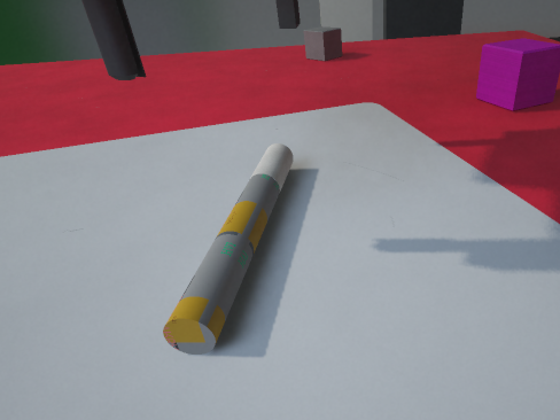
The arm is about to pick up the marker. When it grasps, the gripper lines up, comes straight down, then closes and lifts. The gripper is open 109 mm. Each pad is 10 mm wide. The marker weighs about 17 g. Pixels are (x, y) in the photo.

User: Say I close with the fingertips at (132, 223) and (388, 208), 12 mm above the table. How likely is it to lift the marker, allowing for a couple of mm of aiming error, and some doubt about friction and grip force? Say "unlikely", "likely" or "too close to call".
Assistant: too close to call
